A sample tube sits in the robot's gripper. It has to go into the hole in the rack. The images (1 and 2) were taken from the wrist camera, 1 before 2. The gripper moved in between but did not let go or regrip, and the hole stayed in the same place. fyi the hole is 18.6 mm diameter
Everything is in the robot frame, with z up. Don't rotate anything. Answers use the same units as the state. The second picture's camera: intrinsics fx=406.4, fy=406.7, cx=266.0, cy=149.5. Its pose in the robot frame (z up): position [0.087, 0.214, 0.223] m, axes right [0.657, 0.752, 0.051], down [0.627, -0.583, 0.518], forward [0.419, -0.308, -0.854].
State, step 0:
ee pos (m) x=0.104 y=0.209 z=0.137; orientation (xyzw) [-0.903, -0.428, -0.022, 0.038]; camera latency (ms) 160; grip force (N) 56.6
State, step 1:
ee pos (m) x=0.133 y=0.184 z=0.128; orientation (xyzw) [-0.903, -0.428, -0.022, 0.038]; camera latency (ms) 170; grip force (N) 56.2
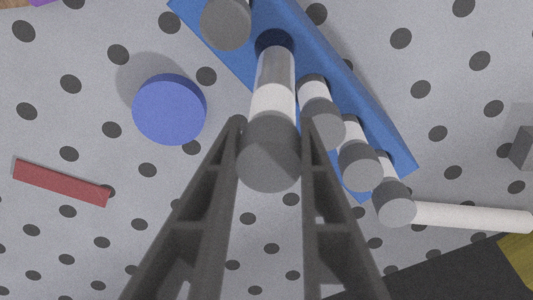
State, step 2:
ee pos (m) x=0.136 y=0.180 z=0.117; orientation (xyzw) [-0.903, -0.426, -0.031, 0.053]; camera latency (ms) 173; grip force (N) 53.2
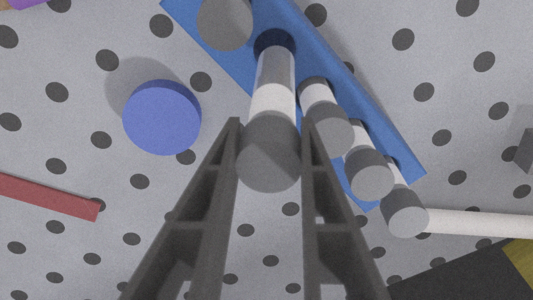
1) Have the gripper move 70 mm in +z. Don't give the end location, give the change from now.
x=0.000 y=0.000 z=0.070
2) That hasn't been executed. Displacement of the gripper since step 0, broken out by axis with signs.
x=0.032 y=-0.029 z=-0.020
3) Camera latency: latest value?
173 ms
